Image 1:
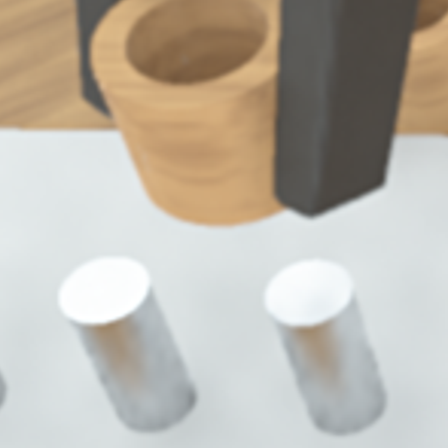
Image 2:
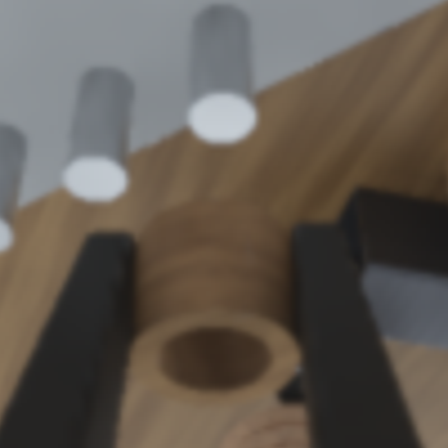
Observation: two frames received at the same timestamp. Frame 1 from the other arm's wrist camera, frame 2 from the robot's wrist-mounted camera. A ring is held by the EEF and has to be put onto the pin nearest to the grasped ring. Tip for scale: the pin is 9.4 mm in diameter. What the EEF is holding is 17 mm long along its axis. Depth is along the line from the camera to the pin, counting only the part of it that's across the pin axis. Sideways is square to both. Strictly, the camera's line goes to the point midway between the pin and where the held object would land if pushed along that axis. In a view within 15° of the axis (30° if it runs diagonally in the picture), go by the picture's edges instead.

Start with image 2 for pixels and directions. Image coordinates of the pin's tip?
(222, 118)

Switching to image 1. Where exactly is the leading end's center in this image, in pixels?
(240, 157)

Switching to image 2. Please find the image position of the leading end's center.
(213, 248)

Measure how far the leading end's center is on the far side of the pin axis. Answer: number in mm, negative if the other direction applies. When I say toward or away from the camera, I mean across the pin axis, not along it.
2

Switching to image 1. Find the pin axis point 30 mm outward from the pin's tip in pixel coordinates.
(241, 99)

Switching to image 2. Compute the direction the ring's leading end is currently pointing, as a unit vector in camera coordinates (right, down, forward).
[-0.01, -0.70, 0.72]

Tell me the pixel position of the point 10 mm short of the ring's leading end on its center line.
(214, 312)

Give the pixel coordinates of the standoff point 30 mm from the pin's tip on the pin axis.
(223, 289)

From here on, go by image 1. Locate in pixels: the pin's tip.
(309, 292)

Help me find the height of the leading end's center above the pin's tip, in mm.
22

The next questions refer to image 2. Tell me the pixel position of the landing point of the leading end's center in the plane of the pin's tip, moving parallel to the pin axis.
(213, 126)

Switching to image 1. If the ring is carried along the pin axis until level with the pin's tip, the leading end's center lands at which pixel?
(290, 297)

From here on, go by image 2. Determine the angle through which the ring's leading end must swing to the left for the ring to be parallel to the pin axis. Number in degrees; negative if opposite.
0

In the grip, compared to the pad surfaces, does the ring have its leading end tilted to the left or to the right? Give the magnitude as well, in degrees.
0°

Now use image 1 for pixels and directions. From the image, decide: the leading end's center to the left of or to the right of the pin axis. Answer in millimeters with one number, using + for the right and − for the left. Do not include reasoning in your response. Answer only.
-2

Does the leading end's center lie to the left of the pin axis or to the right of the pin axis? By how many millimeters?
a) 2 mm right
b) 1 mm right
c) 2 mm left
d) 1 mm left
c
